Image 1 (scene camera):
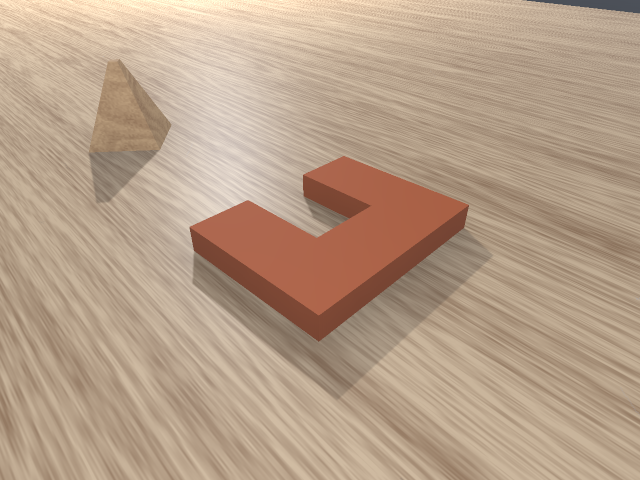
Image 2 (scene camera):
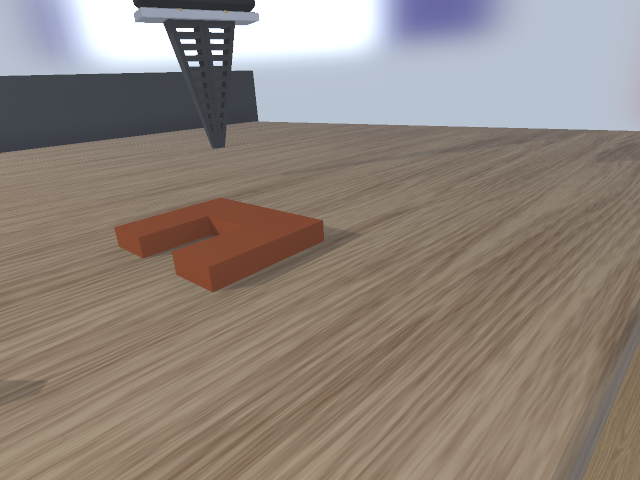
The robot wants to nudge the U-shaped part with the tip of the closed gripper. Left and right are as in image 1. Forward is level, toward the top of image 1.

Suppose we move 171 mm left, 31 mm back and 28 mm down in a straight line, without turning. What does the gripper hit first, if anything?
The U-shaped part
